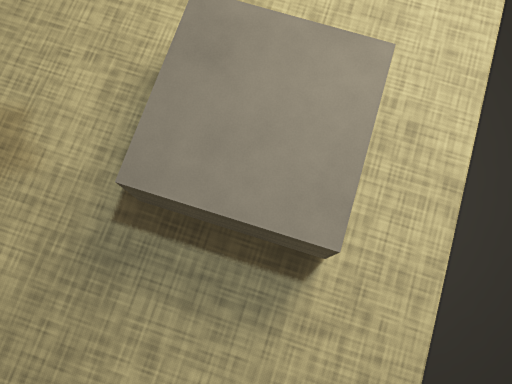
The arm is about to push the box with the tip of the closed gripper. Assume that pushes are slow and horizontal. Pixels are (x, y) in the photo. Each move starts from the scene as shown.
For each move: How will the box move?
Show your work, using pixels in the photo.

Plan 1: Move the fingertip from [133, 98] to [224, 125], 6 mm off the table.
Center of mass: [260, 126]
Looking along the push, its line passes 1 mm left of the center of mass.
That leaves almost no lever to turn it.
Answer: It slides along with almost no turn.

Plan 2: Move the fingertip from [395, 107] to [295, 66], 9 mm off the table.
Center of mass: [260, 126]
Looking along the push, its line passes 66 mm right of the center of mass.
Pushing on the right turns it counterclockwise.
Answer: It slides, and turns counterclockwise by about 35° (seen from above).
